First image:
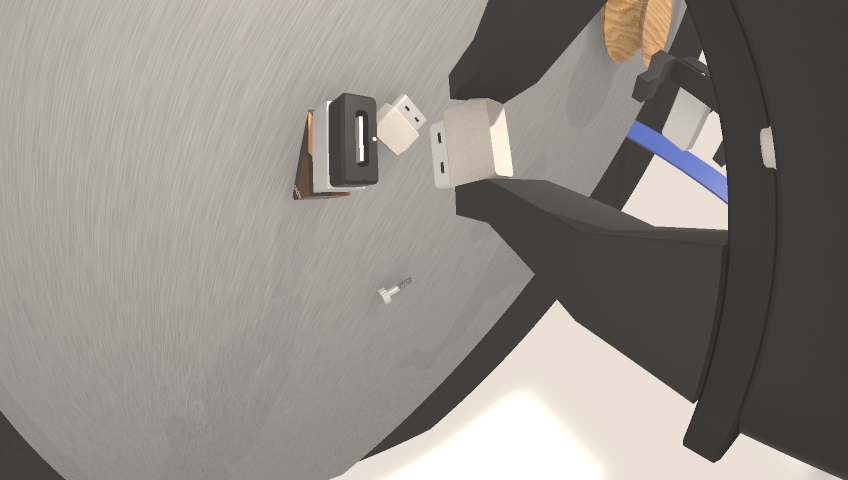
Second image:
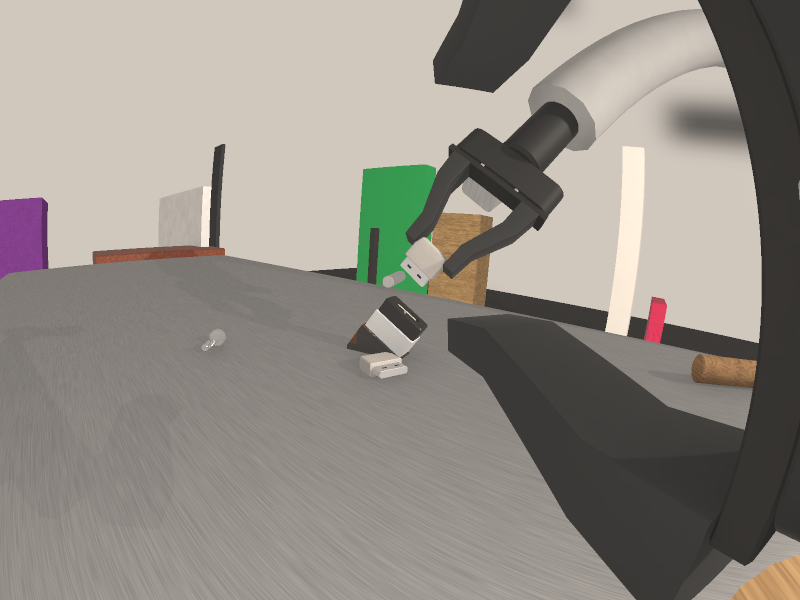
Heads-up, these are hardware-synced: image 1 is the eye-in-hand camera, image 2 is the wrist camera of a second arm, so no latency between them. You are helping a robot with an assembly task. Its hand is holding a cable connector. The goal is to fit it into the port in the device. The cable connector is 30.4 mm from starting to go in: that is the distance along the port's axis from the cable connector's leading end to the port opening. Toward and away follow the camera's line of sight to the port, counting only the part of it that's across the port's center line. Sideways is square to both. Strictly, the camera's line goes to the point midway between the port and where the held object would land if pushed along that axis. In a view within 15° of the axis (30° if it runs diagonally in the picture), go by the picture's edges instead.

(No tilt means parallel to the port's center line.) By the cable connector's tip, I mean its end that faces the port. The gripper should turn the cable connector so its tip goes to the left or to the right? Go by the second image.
So the tip goes to the right.

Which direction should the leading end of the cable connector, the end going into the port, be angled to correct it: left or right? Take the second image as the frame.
right

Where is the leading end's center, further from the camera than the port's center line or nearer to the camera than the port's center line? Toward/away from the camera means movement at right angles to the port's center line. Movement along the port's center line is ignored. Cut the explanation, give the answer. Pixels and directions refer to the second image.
Nearer

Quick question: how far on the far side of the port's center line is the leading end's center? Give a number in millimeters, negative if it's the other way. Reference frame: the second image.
-11

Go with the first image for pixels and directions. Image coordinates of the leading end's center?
(437, 156)

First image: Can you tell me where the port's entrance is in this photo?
(362, 138)

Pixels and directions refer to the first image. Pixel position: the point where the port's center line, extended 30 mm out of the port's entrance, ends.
(405, 119)

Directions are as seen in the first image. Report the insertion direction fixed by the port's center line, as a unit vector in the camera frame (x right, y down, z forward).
[-0.64, -0.02, 0.77]

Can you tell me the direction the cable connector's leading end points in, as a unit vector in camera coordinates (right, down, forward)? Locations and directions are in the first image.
[-0.63, 0.04, 0.78]

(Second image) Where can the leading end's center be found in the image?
(411, 275)

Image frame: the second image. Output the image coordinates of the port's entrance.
(407, 311)

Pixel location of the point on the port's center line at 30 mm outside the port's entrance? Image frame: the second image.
(429, 284)

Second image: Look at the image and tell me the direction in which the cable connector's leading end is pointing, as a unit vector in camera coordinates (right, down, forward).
[-0.62, 0.69, 0.38]

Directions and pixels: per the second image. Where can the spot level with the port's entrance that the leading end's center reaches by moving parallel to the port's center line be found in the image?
(389, 304)

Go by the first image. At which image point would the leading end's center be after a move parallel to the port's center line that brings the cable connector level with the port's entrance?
(390, 167)
